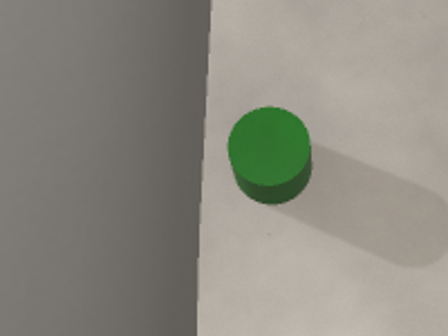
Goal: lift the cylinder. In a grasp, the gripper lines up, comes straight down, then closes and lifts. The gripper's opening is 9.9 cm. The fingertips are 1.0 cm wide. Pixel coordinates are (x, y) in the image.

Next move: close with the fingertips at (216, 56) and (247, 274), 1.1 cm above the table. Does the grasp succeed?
No.
